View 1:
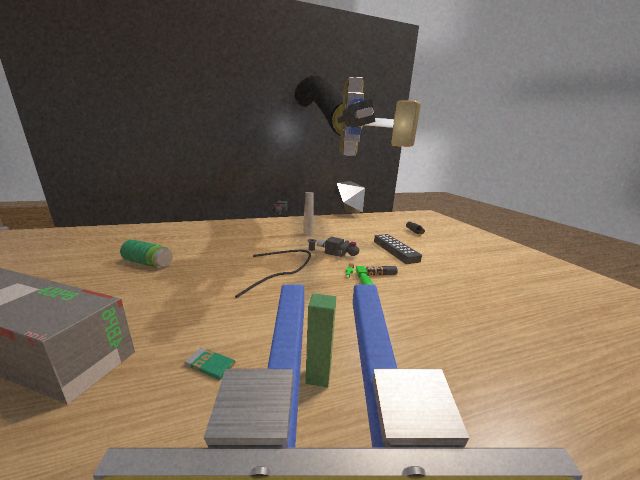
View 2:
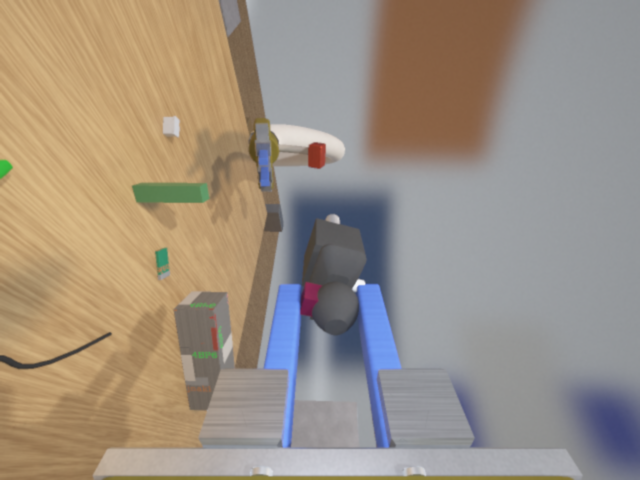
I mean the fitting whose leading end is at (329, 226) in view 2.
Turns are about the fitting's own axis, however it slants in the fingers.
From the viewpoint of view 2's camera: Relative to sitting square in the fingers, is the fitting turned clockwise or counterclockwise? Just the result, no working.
Clockwise
